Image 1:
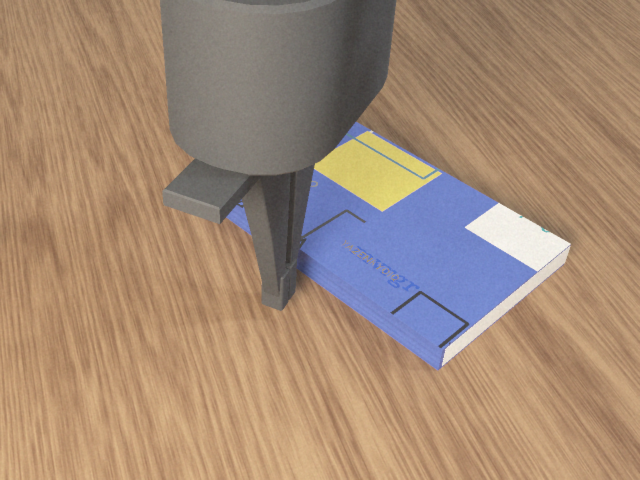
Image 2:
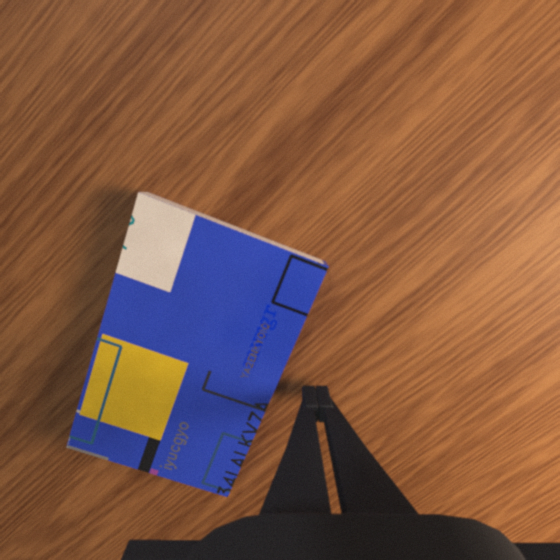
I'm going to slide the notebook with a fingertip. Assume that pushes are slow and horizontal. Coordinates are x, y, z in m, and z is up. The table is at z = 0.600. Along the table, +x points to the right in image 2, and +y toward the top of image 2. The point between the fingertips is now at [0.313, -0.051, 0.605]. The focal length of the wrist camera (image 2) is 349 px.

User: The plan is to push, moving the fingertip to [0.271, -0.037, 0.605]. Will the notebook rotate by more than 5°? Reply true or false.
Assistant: false

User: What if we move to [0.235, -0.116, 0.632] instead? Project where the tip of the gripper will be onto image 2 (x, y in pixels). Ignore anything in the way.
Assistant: [153, 547]

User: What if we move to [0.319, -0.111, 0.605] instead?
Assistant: [324, 490]
